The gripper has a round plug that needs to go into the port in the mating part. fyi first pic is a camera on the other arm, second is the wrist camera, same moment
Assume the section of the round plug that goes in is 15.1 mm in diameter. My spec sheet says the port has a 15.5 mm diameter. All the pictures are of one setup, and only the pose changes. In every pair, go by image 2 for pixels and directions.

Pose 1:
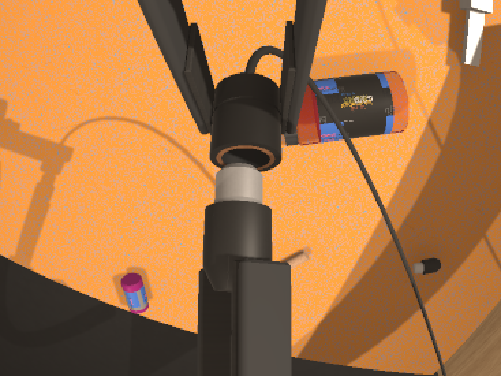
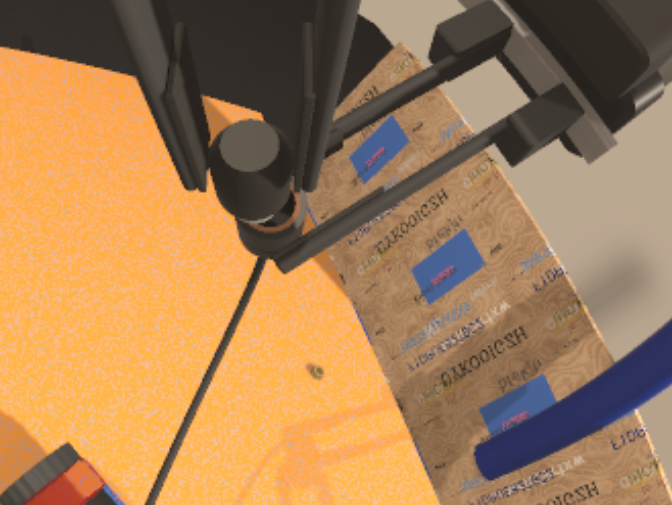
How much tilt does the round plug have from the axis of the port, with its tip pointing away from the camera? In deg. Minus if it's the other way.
0

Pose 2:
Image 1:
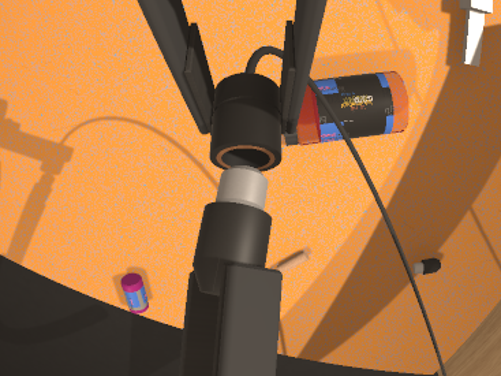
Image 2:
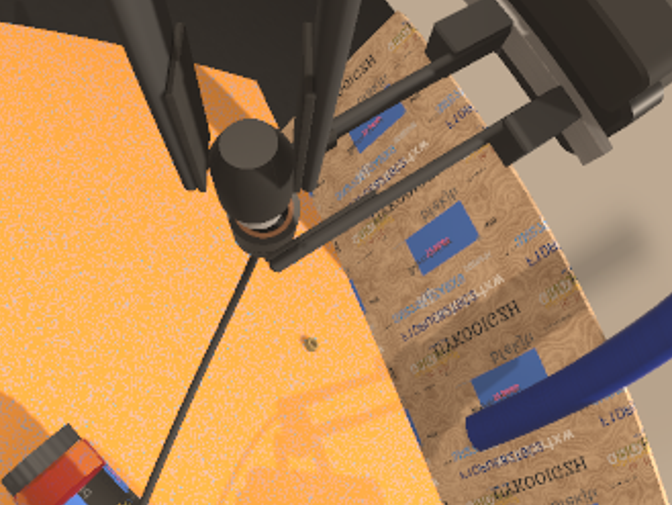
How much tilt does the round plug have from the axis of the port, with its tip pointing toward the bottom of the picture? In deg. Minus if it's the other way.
8
